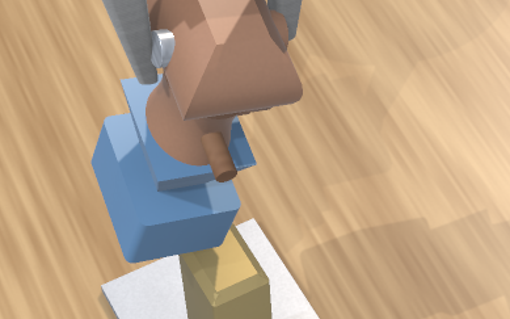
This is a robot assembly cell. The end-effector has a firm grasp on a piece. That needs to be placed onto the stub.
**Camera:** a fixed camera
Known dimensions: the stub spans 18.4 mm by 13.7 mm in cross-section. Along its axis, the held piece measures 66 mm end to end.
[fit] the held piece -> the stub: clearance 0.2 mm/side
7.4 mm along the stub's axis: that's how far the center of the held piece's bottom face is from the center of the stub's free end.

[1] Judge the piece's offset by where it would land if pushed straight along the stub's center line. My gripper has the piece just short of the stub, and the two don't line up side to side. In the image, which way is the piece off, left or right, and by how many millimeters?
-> Left, 12.3 mm

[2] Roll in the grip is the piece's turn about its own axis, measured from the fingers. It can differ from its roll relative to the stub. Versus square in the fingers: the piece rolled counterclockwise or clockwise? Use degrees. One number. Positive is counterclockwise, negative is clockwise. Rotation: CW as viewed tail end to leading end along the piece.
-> -1

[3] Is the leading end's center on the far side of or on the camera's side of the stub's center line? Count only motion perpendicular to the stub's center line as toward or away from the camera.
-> Far side

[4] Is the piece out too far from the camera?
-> Yes

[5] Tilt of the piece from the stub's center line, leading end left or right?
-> Left

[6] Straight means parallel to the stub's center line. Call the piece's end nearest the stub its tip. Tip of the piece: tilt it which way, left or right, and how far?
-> 17° to the right

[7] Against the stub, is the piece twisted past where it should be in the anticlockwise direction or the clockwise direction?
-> clockwise

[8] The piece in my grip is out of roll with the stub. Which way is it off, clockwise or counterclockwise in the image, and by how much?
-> Clockwise, by 6°.

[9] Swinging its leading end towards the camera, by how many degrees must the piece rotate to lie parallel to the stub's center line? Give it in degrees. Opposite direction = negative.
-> 8

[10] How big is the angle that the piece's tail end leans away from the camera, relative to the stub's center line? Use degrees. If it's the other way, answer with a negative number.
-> -8
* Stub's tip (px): (222, 258)
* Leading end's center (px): (156, 201)
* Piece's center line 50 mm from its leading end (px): (211, 64)
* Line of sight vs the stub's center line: 36°
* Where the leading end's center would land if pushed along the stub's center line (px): (159, 222)
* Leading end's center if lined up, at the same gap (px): (220, 237)
